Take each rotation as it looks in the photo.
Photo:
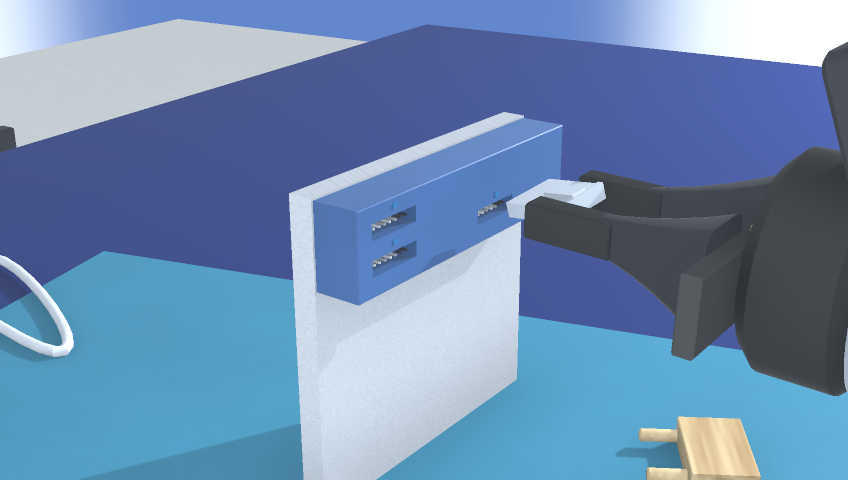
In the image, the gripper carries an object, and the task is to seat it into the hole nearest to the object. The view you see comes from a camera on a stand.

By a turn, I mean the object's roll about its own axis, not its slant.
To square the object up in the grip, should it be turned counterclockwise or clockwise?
clockwise
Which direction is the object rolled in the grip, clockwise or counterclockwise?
counterclockwise
